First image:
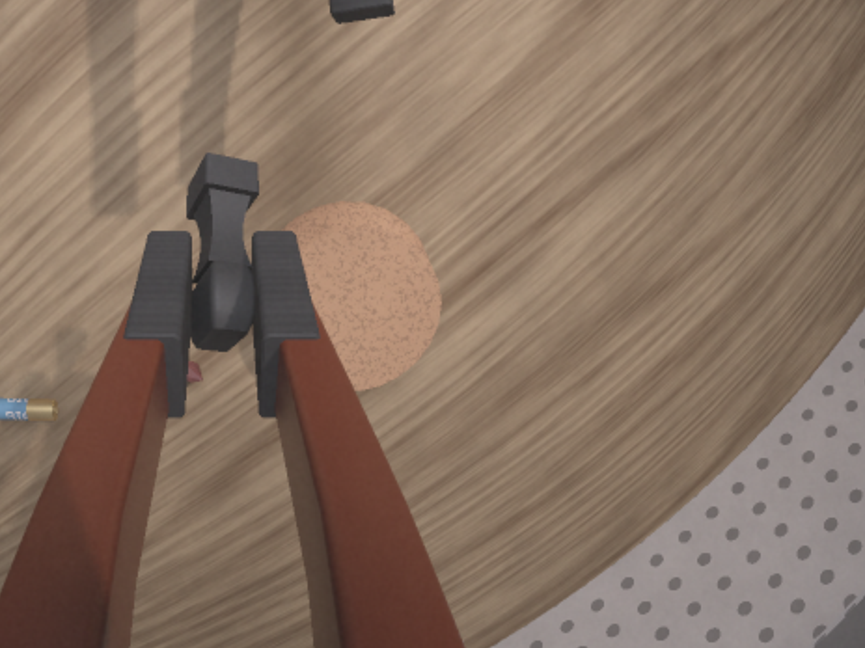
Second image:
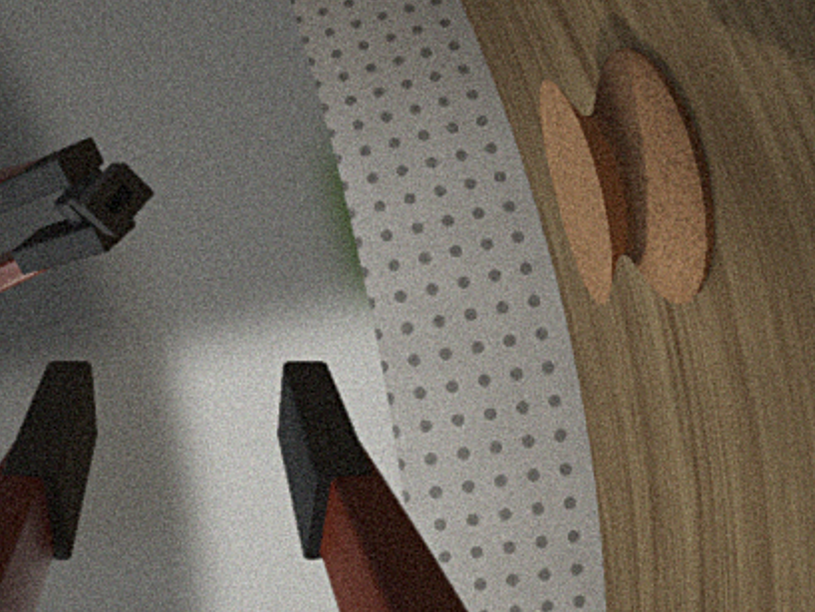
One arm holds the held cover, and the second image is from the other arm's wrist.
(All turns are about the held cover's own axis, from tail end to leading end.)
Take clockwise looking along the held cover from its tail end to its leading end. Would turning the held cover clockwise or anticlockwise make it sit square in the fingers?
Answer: Anticlockwise
